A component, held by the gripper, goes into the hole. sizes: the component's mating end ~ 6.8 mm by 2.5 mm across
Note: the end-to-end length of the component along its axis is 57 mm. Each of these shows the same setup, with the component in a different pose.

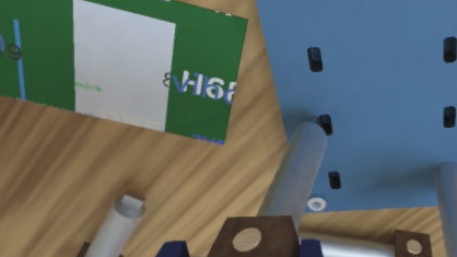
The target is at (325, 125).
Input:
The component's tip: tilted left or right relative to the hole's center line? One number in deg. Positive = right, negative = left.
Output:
9
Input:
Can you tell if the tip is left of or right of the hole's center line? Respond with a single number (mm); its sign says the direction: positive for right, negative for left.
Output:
-3
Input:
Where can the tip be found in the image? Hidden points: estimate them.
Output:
(316, 125)

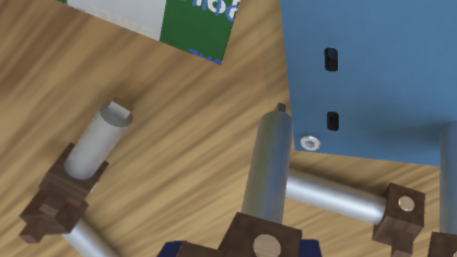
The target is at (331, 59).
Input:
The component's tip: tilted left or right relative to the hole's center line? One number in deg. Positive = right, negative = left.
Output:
-8
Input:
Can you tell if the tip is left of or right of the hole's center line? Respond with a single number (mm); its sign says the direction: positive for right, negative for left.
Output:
-9
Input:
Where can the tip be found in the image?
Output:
(278, 111)

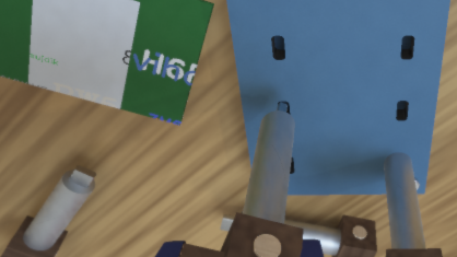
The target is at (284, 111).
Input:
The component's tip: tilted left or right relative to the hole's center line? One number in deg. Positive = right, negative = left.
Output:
0
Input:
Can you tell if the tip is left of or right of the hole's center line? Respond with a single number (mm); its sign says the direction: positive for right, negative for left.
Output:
-1
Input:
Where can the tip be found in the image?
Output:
(280, 111)

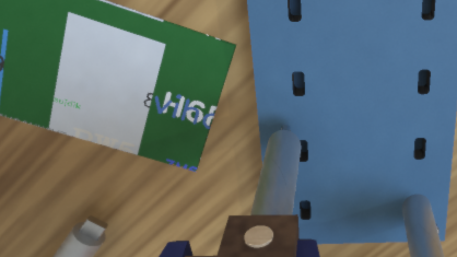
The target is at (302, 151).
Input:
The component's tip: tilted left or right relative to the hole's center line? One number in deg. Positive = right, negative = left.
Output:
0
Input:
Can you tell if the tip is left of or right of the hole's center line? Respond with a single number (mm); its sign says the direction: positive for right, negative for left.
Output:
-5
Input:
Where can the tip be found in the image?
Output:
(286, 134)

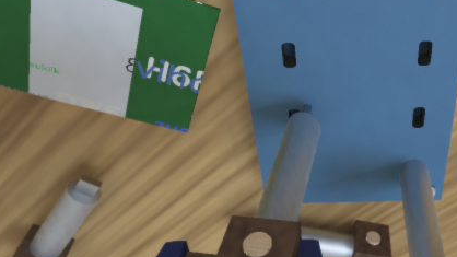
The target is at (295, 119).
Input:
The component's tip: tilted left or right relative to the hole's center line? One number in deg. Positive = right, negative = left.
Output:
8
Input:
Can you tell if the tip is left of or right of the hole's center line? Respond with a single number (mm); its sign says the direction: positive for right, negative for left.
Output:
4
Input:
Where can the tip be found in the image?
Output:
(308, 113)

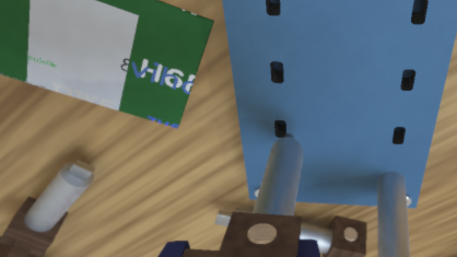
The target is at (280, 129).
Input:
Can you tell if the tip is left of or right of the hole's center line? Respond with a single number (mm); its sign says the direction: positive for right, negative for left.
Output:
3
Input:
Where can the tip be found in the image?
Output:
(289, 143)

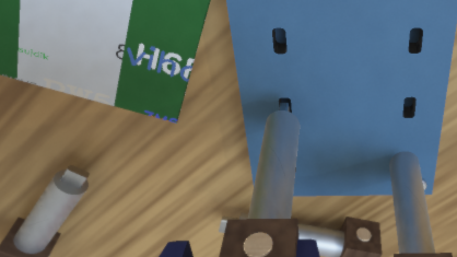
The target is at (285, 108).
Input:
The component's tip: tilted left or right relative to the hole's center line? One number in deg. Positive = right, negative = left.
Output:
0
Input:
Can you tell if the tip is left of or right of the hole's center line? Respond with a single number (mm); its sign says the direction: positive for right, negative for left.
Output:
0
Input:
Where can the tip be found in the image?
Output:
(284, 111)

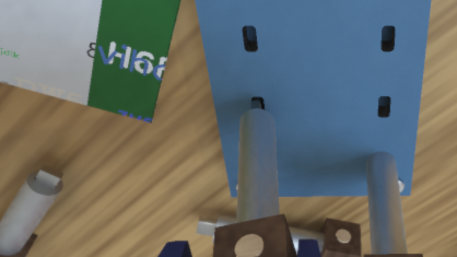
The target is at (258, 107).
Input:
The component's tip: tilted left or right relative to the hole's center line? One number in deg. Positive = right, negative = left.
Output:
-8
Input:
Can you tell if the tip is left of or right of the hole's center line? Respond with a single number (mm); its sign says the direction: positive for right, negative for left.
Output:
0
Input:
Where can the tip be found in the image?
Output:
(257, 109)
